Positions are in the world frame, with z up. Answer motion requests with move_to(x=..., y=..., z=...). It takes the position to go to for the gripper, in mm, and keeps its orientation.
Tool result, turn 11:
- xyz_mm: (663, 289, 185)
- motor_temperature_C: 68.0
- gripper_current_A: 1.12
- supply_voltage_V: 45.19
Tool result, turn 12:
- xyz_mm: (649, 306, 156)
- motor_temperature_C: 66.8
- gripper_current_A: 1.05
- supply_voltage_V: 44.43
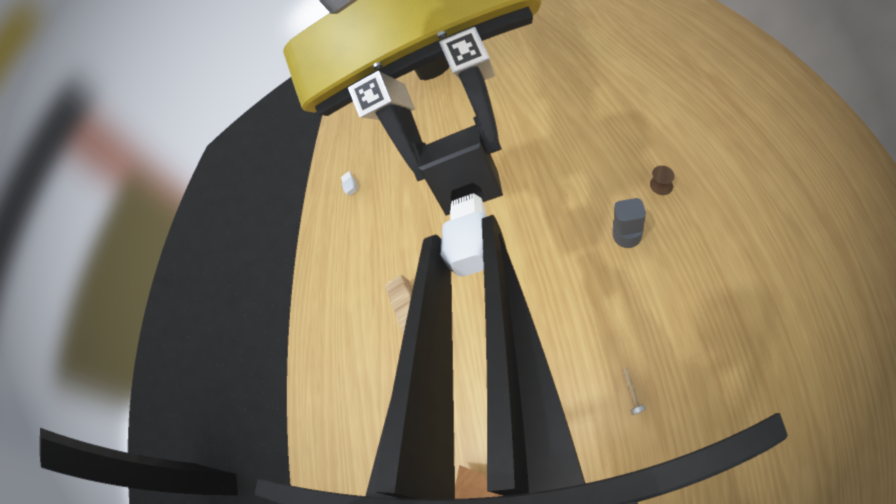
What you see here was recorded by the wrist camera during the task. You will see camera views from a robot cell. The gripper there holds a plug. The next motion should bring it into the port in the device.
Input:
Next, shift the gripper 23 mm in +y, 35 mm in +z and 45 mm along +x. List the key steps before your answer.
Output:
Now at (649, 306, 156)
Move by (45, 23, 35)
x: 649 + 45 = 694
y: 306 + 23 = 329
z: 156 + 35 = 191
So: move_to(x=694, y=329, z=191)
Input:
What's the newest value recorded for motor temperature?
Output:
66.8 C
